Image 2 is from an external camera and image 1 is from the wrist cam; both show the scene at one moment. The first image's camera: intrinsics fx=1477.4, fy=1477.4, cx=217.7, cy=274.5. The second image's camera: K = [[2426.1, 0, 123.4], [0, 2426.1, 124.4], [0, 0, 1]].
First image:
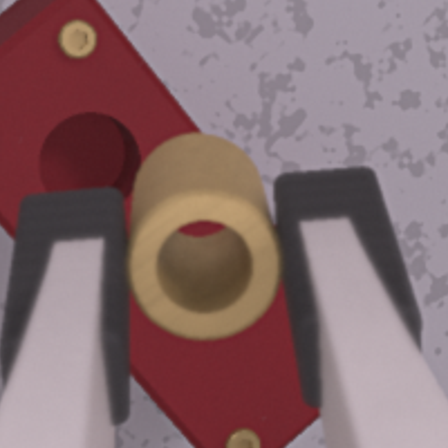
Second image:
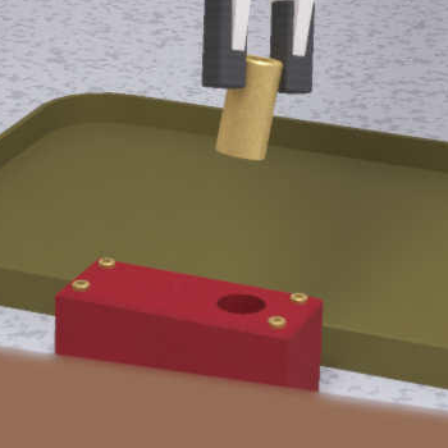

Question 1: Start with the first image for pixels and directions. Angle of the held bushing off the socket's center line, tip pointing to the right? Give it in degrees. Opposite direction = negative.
13
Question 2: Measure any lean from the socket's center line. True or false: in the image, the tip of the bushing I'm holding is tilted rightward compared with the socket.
True
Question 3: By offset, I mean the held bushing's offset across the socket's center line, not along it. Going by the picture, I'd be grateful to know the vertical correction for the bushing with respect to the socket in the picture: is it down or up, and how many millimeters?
Down, 2.2 mm
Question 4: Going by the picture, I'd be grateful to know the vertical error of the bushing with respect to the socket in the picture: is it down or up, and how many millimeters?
Up, 2.2 mm
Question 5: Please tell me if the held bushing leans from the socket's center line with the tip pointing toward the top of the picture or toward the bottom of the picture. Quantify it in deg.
up, 4 degrees
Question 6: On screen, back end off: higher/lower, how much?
Lower, 4°
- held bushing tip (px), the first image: [198, 197]
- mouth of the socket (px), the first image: [90, 164]
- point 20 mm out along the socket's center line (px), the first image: [118, 185]
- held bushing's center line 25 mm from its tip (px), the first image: [204, 262]
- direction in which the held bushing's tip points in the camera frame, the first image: [-0.03, -0.28, 0.96]
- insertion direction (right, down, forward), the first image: [-0.25, -0.20, 0.95]
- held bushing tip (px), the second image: [240, 153]
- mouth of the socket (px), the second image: [241, 303]
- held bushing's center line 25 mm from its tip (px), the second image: [257, 64]
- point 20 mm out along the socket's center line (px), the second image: [243, 237]
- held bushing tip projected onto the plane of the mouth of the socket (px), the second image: [234, 309]
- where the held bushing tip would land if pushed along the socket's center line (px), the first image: [115, 146]
